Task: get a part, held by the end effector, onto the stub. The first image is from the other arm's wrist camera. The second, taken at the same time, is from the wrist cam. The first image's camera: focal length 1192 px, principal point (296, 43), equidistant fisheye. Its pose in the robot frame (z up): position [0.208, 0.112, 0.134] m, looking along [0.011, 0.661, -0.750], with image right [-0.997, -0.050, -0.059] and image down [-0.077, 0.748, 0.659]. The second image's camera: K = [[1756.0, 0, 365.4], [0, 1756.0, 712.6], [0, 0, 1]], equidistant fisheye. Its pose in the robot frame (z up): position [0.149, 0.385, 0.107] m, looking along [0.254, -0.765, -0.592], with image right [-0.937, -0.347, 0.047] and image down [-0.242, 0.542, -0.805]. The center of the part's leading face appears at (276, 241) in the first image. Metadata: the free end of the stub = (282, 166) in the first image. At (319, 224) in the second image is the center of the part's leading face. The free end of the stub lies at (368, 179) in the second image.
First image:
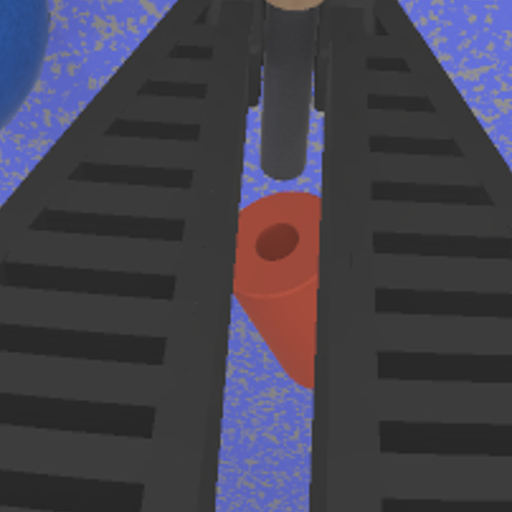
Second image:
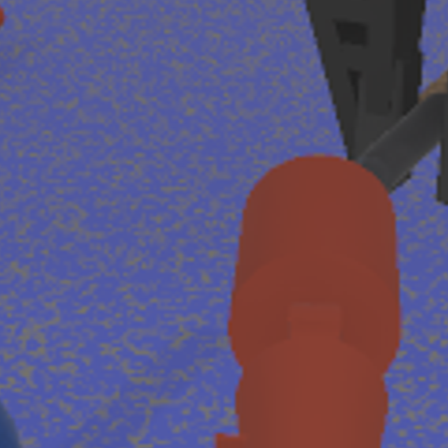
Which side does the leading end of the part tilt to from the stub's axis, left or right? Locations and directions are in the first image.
Left
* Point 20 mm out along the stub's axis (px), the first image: (276, 268)
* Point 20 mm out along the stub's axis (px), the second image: (298, 244)
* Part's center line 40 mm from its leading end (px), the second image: (311, 418)
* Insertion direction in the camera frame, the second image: [0.35, -0.58, 0.74]
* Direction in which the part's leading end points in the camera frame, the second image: [-0.01, -0.64, 0.77]
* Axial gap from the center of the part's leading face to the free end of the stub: 14 mm
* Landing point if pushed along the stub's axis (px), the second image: (367, 179)
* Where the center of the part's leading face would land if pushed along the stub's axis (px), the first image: (281, 166)
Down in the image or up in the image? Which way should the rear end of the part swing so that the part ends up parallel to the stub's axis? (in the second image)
Up
